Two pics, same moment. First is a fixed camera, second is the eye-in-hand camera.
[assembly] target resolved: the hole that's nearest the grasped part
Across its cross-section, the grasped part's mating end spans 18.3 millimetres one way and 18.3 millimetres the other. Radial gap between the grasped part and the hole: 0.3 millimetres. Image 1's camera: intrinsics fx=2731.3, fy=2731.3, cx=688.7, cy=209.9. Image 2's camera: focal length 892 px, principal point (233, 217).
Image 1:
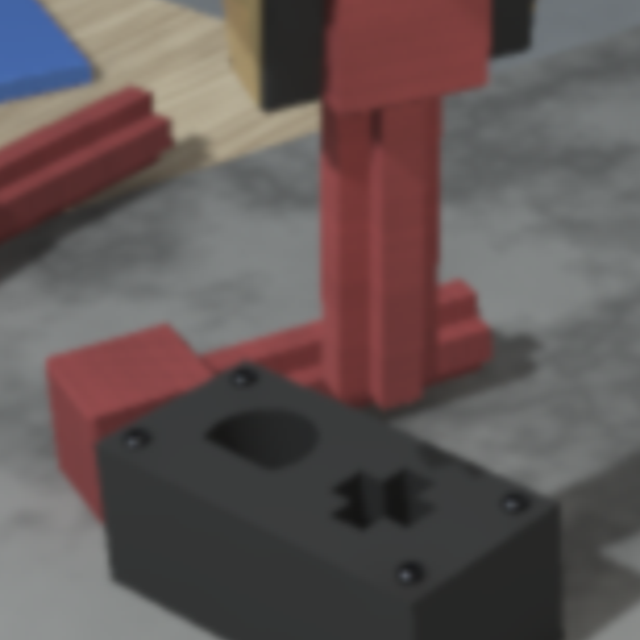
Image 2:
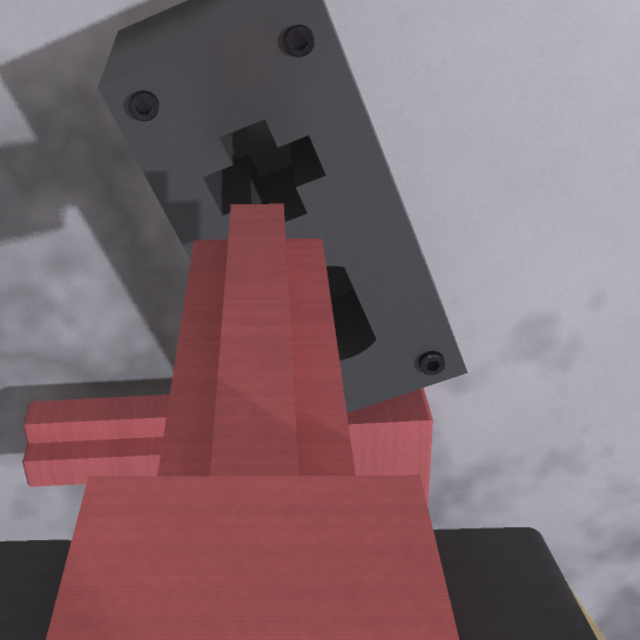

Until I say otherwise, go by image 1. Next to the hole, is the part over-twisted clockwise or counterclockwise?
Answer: clockwise
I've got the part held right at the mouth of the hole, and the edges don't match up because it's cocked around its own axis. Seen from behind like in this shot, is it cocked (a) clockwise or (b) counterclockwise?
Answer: a
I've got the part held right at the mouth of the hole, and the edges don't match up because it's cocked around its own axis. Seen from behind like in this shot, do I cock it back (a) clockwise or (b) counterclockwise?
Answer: b
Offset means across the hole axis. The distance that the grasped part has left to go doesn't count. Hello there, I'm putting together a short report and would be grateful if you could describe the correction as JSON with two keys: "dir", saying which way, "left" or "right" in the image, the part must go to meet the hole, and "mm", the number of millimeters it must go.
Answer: {"dir": "left", "mm": 0.8}
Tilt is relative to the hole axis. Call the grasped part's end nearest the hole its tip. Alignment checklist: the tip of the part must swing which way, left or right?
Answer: right
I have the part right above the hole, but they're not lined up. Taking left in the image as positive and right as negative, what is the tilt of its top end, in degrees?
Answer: -3°
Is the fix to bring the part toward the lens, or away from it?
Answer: Toward the lens, 2.7 mm.
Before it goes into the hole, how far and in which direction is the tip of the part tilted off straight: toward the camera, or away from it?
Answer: 3° away from the camera
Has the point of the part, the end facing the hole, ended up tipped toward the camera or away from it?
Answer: Away from it
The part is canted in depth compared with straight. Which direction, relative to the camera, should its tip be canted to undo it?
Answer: Toward the camera
